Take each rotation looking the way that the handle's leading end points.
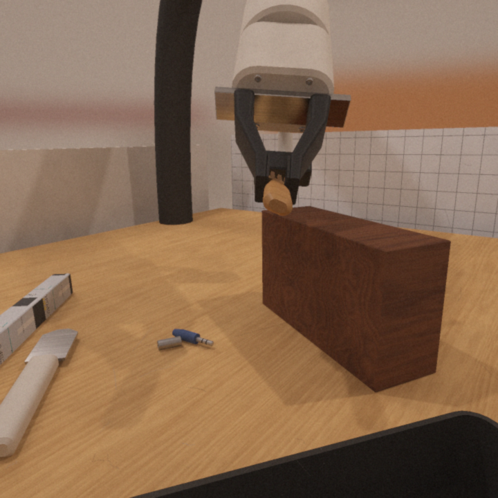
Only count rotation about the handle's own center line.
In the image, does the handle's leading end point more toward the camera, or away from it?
Toward
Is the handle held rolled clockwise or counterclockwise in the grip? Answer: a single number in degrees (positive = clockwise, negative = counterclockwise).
-20
